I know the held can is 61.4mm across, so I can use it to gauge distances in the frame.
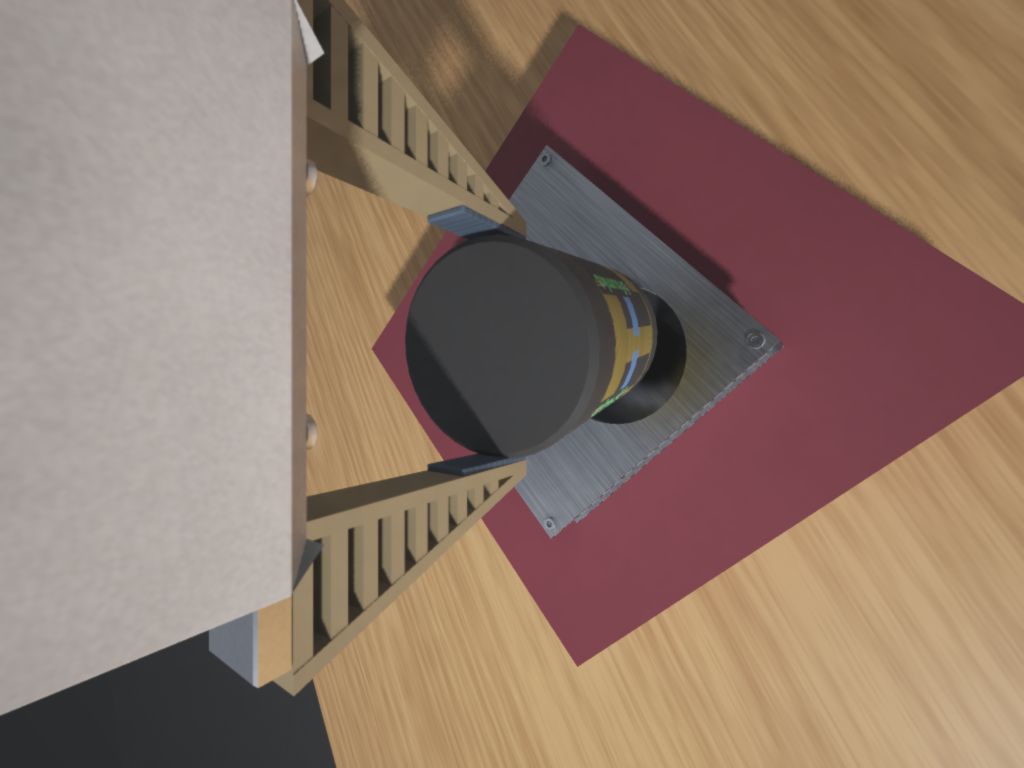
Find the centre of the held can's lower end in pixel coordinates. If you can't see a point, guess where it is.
(587, 336)

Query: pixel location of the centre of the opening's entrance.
(613, 354)

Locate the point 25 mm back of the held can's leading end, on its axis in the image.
(567, 338)

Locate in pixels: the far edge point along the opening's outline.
(553, 343)

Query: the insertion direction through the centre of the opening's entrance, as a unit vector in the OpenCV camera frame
[0.56, 0.00, 0.83]

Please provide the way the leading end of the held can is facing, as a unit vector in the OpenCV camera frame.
[0.46, -0.14, 0.88]

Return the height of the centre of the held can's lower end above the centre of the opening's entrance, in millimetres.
10

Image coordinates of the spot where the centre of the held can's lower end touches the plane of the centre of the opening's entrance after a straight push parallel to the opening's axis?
(596, 338)

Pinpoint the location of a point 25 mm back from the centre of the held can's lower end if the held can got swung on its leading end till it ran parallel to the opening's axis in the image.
(560, 330)

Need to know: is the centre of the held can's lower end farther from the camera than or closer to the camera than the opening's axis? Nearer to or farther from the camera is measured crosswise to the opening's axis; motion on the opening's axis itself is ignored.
Farther

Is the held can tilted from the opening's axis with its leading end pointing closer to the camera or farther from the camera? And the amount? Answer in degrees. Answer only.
8 degrees farther

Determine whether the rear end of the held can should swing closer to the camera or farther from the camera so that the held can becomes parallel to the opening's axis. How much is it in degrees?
8 degrees farther

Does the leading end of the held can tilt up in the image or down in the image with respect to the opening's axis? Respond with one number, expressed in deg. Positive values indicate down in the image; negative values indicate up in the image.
-7

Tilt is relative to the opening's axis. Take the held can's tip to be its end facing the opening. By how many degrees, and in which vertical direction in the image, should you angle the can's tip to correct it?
7° down
